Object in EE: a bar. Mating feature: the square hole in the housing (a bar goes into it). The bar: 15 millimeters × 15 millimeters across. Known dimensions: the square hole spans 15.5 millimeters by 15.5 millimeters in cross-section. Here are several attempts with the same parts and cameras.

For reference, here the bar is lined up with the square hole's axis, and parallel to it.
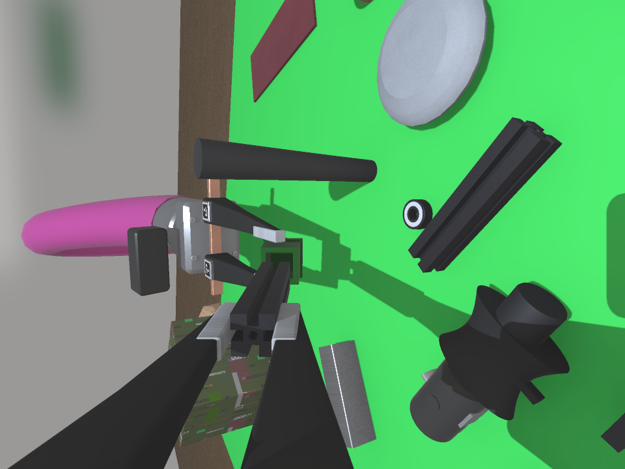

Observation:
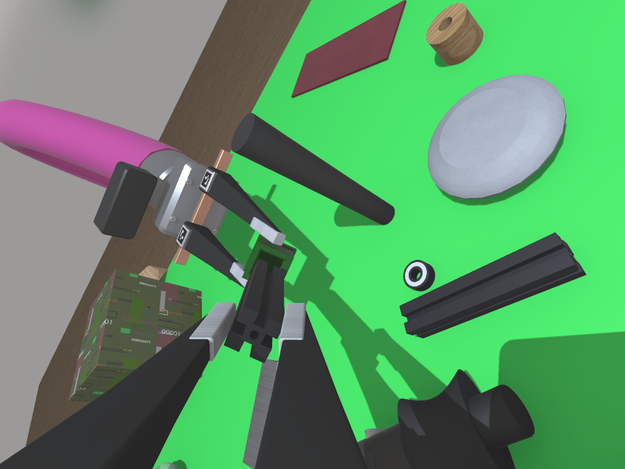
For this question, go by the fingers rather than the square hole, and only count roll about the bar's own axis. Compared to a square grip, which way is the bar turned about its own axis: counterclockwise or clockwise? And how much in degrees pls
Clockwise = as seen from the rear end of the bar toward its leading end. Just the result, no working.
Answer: clockwise, 27°
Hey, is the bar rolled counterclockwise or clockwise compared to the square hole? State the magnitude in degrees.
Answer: clockwise, 3°
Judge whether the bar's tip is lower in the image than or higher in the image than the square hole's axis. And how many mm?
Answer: lower, 1.7 mm
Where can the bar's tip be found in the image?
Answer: (265, 276)
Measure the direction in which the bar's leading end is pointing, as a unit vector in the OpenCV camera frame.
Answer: [-0.08, -0.14, 0.99]

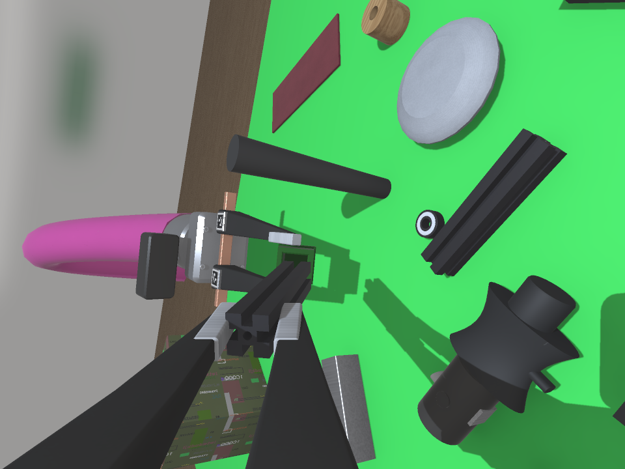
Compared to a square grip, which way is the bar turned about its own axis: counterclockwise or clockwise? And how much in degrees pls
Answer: counterclockwise, 1°
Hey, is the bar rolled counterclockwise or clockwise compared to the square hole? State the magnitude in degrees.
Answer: counterclockwise, 5°
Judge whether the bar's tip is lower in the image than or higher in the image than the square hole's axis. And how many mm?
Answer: lower, 1.7 mm
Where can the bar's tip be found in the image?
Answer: (297, 274)
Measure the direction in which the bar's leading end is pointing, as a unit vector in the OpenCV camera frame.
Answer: [0.17, -0.15, 0.97]

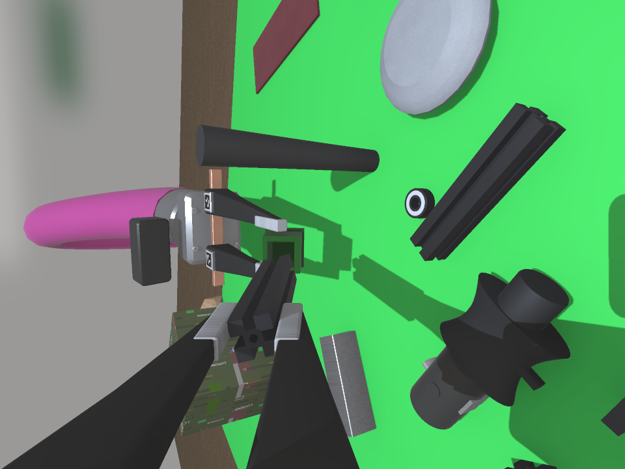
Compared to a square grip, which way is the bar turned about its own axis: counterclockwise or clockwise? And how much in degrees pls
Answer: counterclockwise, 15°
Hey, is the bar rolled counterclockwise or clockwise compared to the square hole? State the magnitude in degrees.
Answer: counterclockwise, 15°
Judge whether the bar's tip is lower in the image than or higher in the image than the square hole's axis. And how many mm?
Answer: lower, 3.3 mm
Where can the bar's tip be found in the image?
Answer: (280, 269)
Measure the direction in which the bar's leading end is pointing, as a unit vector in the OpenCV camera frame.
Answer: [0.02, -0.20, 0.98]
